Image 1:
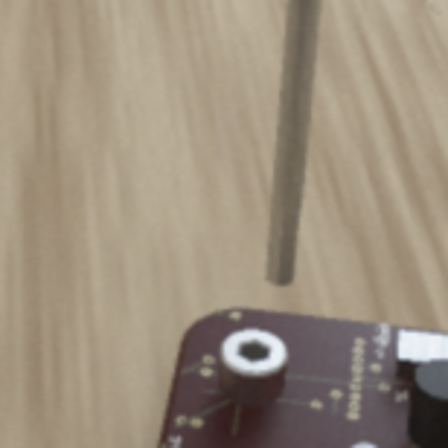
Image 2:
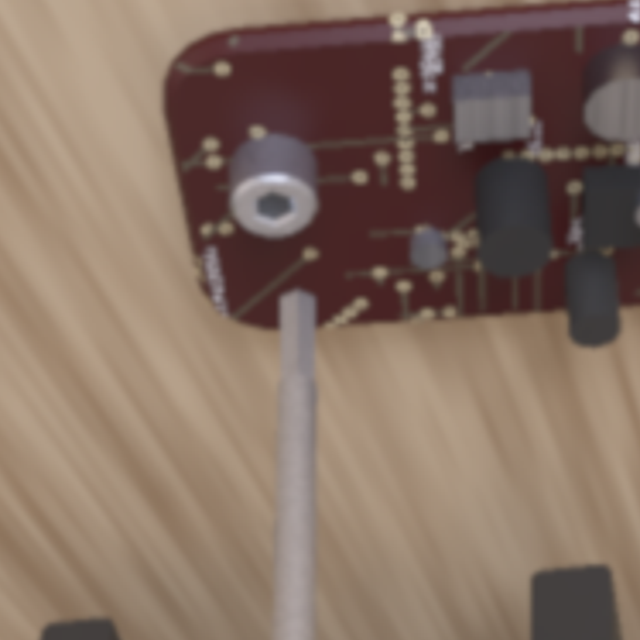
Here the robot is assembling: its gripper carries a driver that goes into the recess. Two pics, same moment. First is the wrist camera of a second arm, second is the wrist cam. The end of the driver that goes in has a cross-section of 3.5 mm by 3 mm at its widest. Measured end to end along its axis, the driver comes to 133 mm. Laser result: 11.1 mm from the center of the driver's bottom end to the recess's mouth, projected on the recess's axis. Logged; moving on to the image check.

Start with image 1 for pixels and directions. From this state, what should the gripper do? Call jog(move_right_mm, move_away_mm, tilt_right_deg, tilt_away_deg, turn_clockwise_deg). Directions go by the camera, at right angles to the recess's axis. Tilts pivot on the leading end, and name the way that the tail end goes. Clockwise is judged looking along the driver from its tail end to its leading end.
jog(-2.2, 0.2, 0, -4, -6)
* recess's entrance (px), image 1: (254, 350)
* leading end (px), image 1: (279, 279)
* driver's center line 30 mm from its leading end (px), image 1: (301, 39)
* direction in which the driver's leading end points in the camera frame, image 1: [-0.04, 0.84, 0.54]
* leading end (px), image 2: (298, 302)
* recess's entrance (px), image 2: (273, 208)
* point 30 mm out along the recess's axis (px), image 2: (273, 479)
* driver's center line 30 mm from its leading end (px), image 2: (295, 574)
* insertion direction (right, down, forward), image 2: [0.00, -0.89, 0.46]
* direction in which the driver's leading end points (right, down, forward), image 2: [0.01, -0.85, 0.52]
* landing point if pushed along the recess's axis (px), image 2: (297, 207)
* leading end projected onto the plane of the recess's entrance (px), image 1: (272, 353)

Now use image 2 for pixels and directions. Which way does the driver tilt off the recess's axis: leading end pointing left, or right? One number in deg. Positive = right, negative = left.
1

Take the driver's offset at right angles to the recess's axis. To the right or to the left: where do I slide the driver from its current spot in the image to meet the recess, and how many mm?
To the left, 2.2 mm

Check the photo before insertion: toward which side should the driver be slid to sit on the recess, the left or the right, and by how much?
The left, 2.2 mm

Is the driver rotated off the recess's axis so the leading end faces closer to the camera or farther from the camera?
farther

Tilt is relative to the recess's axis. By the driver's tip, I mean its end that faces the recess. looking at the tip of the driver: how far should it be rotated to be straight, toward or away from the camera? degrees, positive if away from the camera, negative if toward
-4°
